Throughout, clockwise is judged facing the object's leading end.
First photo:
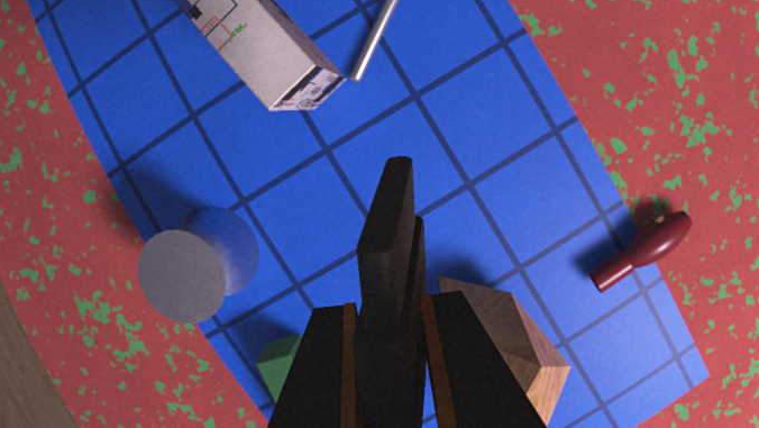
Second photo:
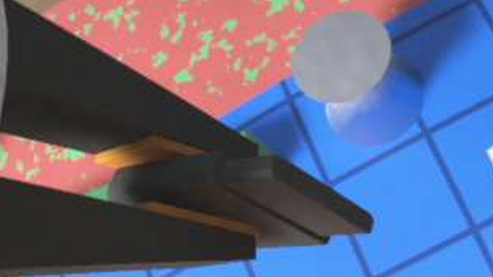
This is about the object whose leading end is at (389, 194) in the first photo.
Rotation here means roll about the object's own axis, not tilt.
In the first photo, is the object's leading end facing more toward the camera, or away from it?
Toward
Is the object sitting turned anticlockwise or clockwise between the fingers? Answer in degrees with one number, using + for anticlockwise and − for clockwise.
-8.5
